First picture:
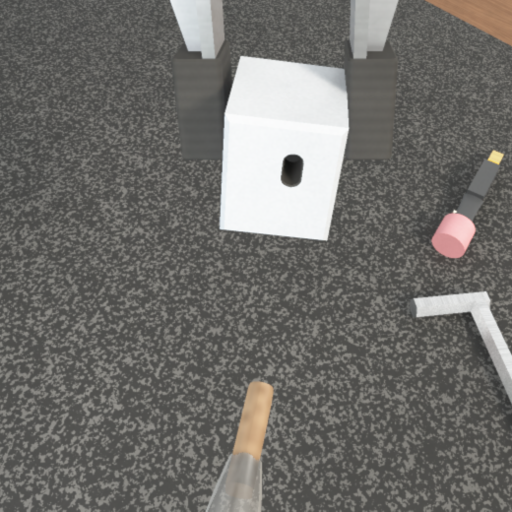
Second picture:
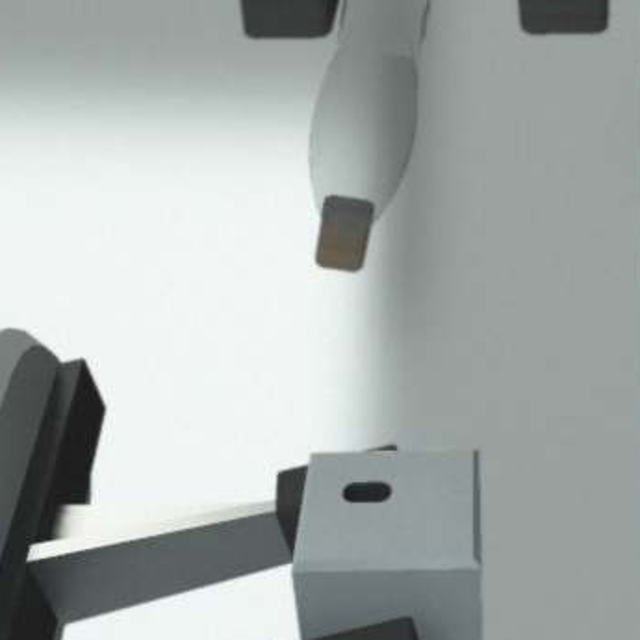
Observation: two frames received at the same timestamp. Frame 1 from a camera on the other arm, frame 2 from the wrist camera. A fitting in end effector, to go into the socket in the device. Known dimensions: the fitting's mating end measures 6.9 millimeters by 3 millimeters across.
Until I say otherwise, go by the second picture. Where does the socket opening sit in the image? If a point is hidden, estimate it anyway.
(367, 492)
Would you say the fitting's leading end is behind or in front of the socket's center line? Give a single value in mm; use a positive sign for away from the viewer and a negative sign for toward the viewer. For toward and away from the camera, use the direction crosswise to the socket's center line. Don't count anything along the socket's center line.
-1
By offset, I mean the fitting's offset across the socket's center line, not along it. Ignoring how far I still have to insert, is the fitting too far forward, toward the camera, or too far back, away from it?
It's too far forward.
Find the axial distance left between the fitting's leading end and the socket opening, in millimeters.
47
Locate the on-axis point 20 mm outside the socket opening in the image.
(359, 398)
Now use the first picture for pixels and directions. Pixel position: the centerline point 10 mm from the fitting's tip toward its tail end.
(240, 481)
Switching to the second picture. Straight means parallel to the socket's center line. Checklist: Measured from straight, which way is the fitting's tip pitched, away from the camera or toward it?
The tip is pitched 9° away from the camera.
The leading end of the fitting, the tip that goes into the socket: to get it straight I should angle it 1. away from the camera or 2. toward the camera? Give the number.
2
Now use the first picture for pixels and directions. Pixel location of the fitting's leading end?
(260, 392)
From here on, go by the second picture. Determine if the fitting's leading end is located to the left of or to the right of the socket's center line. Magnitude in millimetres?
1 mm left
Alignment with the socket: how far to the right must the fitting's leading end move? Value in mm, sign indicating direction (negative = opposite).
1
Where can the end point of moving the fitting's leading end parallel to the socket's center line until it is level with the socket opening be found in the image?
(359, 500)
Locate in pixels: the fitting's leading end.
(338, 262)
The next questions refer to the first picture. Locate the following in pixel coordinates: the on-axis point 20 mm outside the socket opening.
(285, 245)
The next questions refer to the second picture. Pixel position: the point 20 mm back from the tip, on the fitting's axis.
(359, 152)
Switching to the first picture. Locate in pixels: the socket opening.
(292, 171)
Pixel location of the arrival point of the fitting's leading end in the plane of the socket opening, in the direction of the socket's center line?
(284, 165)
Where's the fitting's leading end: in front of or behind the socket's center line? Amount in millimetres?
1 mm in front
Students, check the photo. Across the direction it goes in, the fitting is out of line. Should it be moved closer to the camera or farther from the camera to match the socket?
Farther
